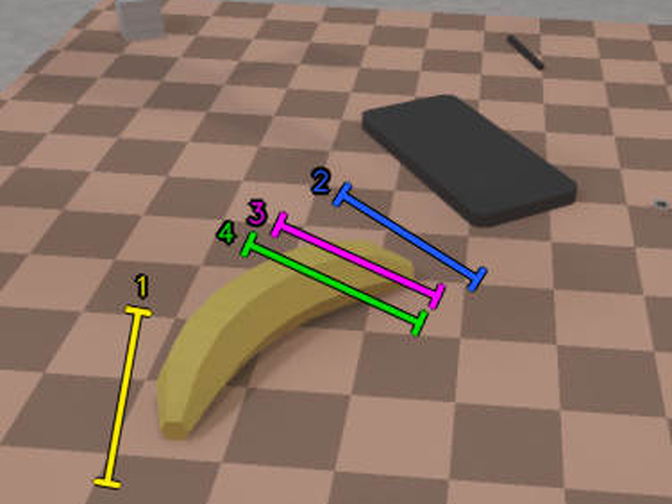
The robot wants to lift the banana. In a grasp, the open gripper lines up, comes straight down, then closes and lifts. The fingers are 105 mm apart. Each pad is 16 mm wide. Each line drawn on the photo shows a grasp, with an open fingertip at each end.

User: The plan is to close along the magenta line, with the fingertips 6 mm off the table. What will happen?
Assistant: It's held firmly, and lifts cleanly.
